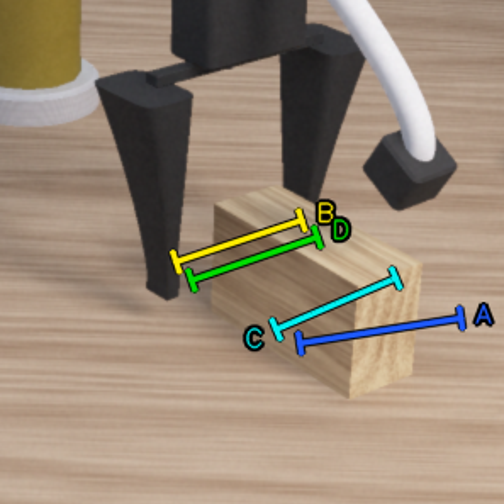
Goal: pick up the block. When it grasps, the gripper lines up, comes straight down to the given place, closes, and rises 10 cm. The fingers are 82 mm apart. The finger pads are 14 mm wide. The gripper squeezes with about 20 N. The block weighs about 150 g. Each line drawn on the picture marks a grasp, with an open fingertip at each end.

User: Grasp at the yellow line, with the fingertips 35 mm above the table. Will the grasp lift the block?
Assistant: Yes.
